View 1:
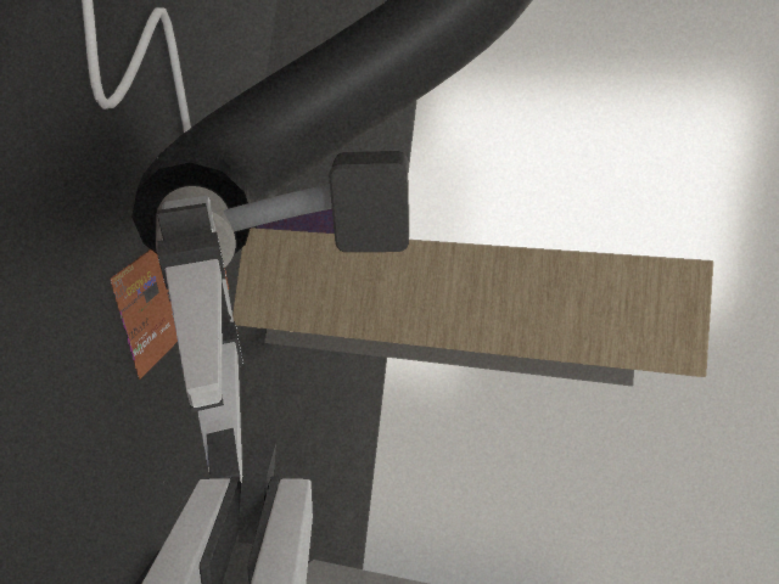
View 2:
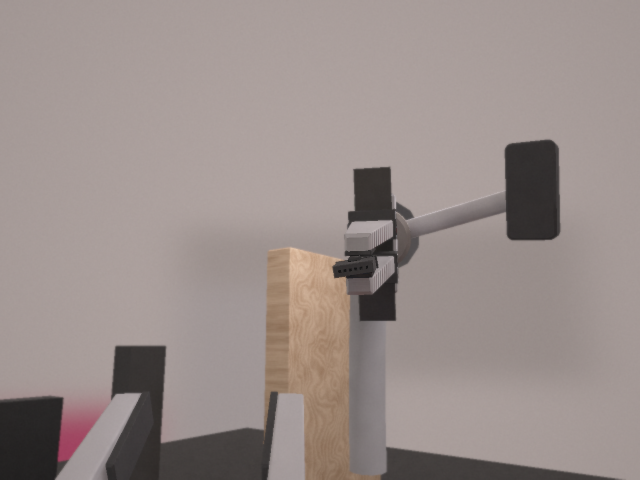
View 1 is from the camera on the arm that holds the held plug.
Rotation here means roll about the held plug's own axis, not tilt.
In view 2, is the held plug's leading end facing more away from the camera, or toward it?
Toward
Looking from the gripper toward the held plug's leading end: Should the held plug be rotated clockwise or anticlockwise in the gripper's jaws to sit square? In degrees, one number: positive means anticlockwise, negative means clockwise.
7
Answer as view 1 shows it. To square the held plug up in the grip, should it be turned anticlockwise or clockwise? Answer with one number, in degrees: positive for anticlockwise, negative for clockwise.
7
